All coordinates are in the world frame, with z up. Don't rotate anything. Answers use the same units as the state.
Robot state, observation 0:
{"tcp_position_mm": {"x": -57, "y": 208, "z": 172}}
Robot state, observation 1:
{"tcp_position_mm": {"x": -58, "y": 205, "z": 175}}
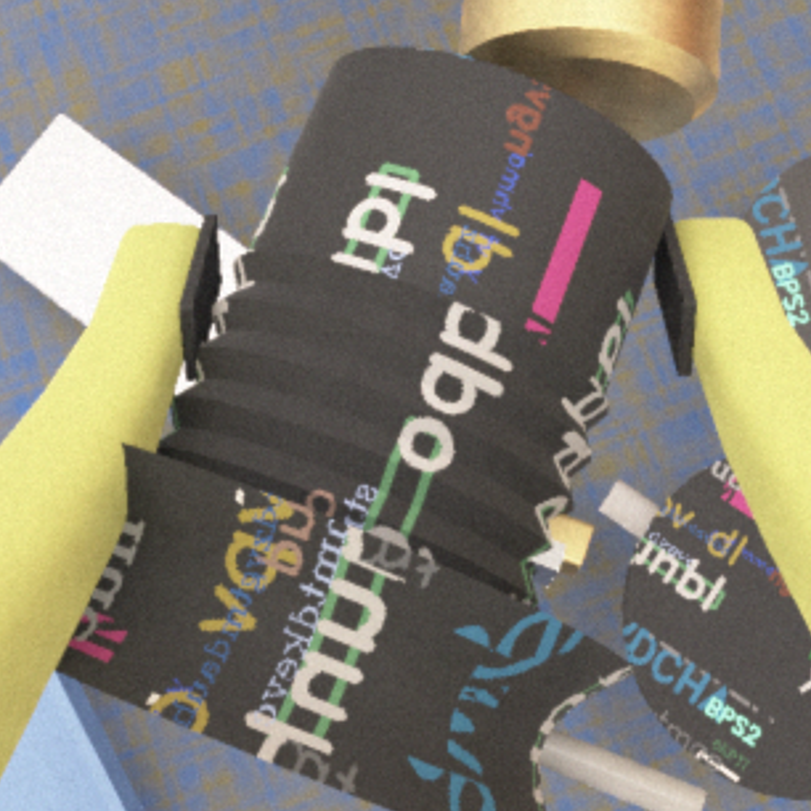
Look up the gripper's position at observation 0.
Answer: {"x": -57, "y": 208, "z": 172}
